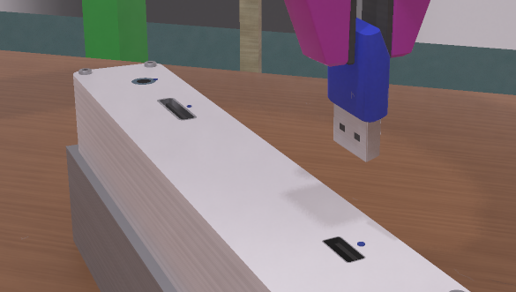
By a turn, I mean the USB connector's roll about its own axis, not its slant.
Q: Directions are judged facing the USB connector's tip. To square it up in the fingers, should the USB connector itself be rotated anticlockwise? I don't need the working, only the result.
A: yes
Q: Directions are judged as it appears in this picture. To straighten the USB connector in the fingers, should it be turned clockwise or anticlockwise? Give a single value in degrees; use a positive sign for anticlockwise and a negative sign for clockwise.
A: -9
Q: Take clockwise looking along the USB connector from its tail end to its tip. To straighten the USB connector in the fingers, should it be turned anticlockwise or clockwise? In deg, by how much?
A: 9° clockwise
